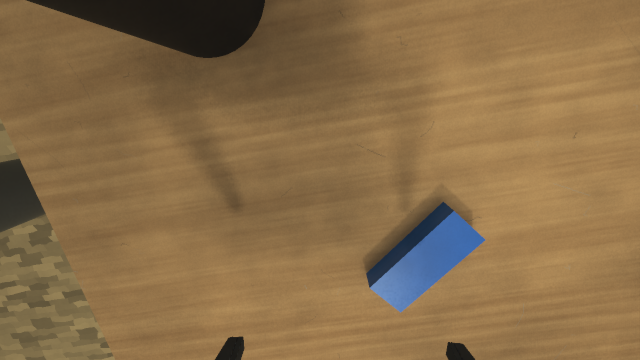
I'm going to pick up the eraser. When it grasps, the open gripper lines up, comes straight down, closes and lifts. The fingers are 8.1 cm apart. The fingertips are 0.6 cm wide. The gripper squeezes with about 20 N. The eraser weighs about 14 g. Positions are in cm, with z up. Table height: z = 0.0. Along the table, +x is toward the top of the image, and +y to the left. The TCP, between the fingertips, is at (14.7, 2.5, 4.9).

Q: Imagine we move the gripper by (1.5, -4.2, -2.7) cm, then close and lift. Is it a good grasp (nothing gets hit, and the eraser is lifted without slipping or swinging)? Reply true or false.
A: false

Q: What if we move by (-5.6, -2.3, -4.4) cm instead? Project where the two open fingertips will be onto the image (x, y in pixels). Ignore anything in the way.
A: (308, 355) and (442, 359)

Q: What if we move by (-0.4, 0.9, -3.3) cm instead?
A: (245, 295) and (400, 298)

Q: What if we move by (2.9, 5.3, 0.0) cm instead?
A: (97, 277) and (312, 282)

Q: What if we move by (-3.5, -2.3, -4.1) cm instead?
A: (307, 332) and (448, 336)
